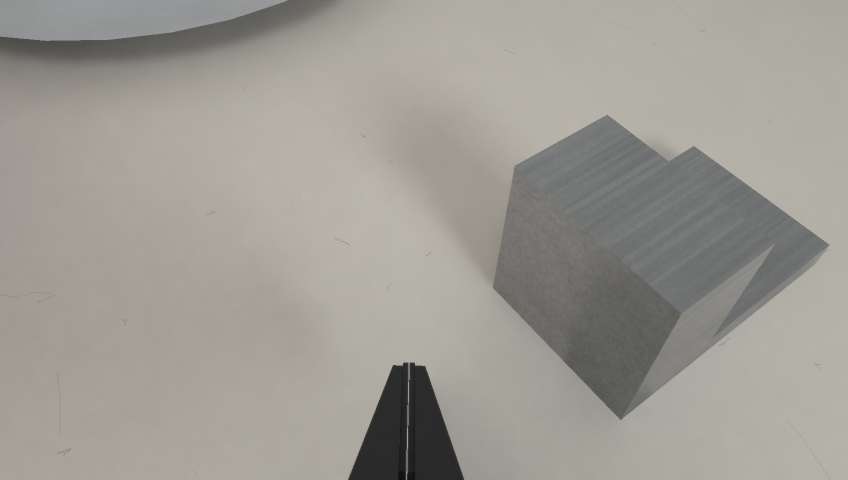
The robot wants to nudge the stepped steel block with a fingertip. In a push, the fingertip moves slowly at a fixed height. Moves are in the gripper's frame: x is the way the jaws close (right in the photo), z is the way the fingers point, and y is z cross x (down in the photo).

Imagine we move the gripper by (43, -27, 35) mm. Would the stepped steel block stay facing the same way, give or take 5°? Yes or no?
No

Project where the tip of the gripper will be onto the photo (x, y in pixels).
(582, 236)
